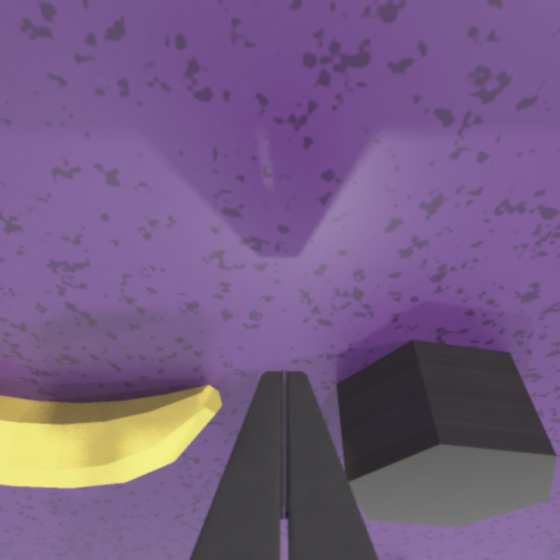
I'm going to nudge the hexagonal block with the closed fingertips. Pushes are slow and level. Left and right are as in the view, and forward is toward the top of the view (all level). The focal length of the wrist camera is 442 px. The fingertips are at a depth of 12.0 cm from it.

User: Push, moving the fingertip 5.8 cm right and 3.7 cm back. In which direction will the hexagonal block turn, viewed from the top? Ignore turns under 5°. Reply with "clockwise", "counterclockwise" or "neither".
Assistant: clockwise
